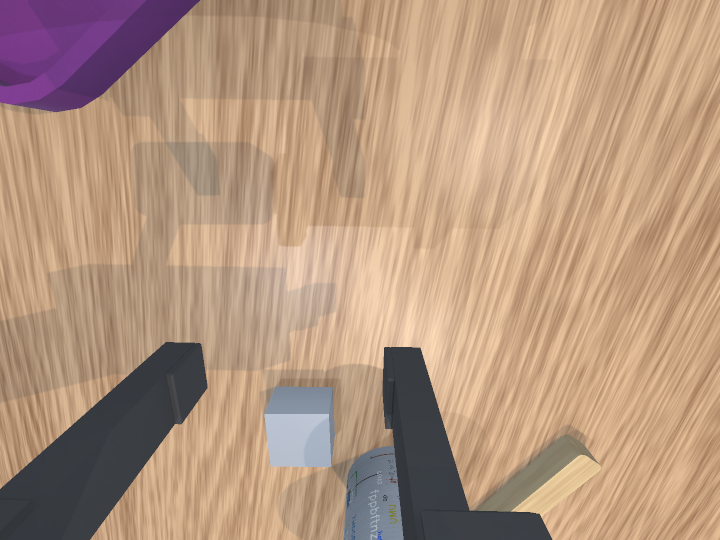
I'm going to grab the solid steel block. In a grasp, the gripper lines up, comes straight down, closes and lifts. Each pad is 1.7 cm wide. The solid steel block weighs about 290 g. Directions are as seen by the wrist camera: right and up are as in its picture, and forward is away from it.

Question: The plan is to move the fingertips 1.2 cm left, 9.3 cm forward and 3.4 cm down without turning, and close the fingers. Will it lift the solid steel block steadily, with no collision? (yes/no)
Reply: no

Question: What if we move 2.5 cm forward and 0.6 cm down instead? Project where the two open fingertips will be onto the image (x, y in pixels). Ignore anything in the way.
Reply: (234, 363) and (378, 366)

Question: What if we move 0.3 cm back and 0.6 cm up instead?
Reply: (200, 349) and (383, 353)

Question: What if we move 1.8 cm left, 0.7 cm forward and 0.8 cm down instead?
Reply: (164, 381) and (330, 385)

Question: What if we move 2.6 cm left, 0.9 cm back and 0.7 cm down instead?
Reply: (107, 395) and (300, 399)
